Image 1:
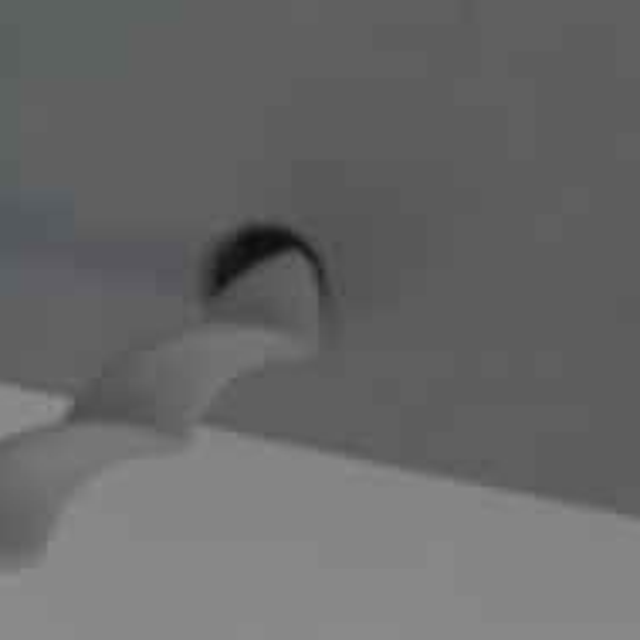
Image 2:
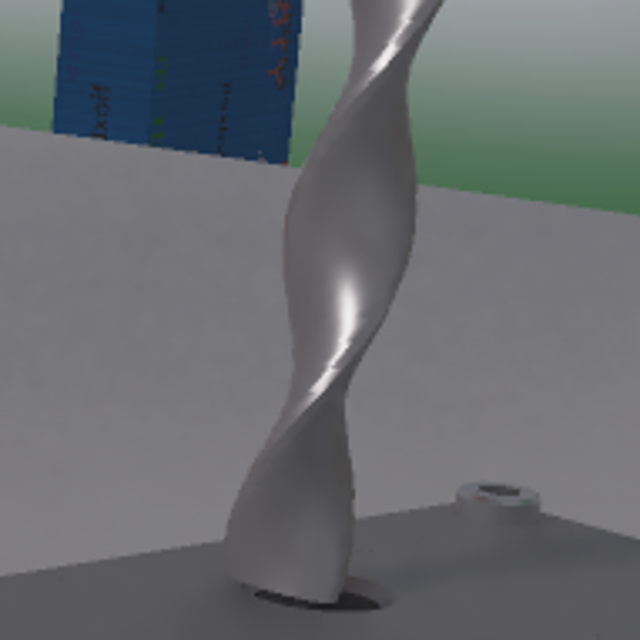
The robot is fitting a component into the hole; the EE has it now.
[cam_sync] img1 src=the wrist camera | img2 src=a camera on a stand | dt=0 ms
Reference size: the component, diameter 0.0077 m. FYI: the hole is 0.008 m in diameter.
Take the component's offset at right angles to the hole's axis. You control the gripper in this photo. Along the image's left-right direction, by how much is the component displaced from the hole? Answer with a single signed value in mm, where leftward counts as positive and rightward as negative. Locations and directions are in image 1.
-3.0 mm
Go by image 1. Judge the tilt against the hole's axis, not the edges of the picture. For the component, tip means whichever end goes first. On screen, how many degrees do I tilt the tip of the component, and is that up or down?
2°, up
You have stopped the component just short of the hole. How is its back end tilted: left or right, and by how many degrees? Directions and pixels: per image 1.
Left, 6°
